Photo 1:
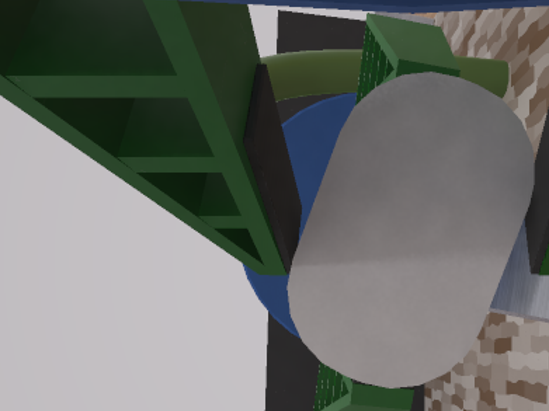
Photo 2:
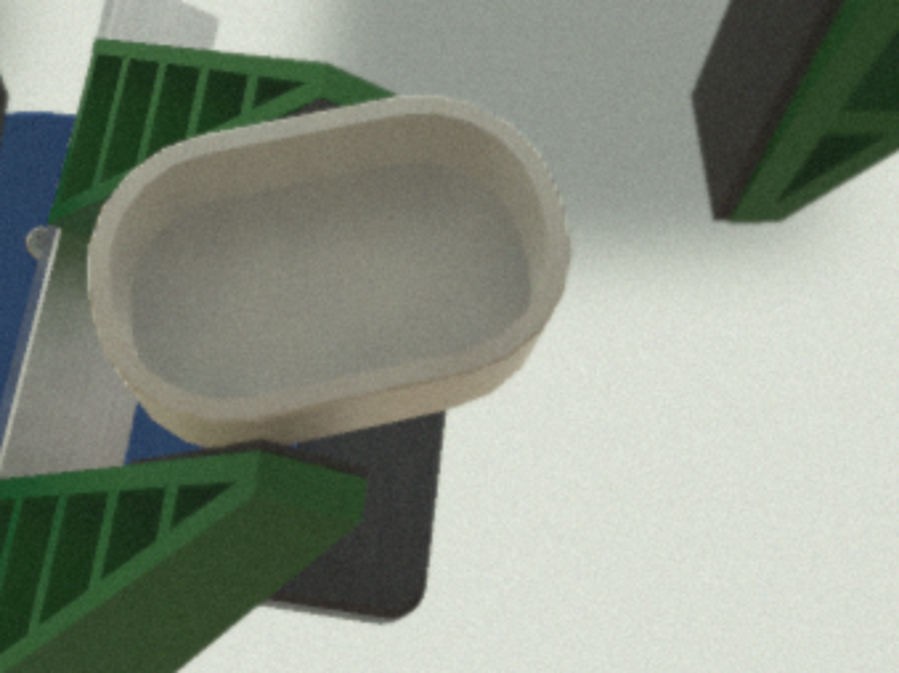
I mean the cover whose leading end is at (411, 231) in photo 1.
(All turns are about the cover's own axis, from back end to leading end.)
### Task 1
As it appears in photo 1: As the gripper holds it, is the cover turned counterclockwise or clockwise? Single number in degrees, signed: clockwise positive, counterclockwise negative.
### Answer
21

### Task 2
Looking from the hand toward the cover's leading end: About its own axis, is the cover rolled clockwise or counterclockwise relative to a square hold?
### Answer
Clockwise

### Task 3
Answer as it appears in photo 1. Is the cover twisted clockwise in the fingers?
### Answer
Yes
